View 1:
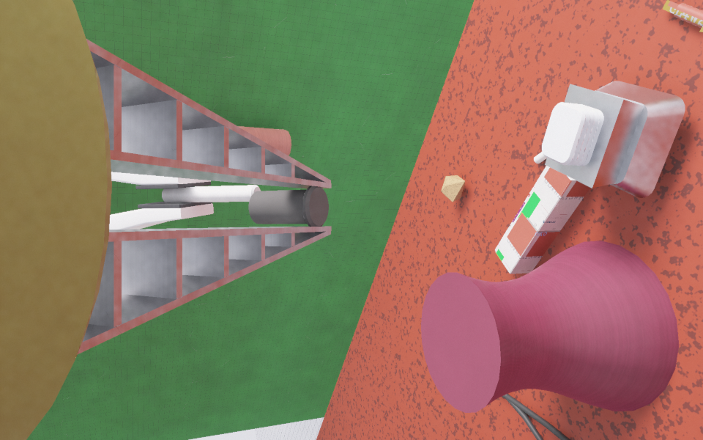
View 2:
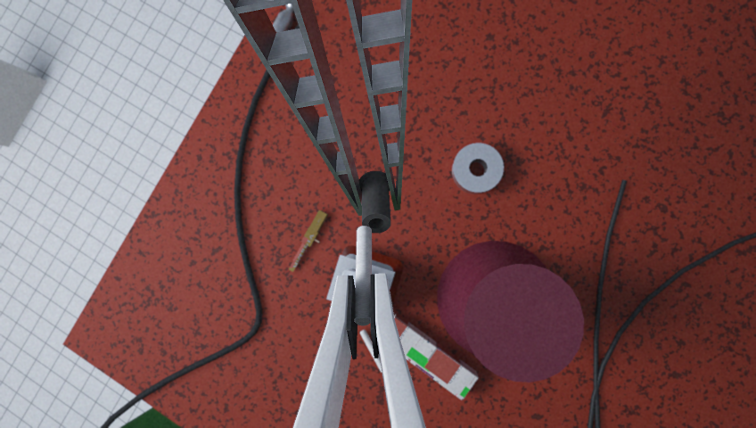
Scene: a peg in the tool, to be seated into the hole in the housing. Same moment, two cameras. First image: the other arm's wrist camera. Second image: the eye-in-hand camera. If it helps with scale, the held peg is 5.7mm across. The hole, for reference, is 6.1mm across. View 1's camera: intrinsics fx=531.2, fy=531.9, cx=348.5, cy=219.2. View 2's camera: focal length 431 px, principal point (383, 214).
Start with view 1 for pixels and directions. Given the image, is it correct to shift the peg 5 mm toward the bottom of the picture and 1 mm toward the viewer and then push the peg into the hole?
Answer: Not yet. Swing the peg's tail end 3° away from the viewer, pivoting on its tip. Then make that move, and slide it straight in.
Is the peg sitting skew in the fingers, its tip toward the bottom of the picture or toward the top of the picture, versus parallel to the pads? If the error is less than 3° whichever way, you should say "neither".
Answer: neither
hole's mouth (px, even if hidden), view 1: (258, 207)
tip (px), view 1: (257, 193)
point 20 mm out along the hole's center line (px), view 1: (214, 208)
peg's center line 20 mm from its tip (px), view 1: (211, 194)
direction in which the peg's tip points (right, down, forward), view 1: [0.91, 0.00, -0.41]
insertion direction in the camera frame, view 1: [0.89, 0.00, -0.46]
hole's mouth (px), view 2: (376, 223)
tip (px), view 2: (364, 229)
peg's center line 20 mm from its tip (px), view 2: (363, 269)
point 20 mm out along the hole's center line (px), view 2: (377, 264)
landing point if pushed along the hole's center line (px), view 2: (364, 227)
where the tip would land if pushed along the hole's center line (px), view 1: (260, 193)
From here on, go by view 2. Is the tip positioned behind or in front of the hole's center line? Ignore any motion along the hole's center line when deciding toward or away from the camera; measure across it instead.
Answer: behind
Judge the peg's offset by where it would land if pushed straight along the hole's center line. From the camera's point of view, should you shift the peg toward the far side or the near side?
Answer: The near side
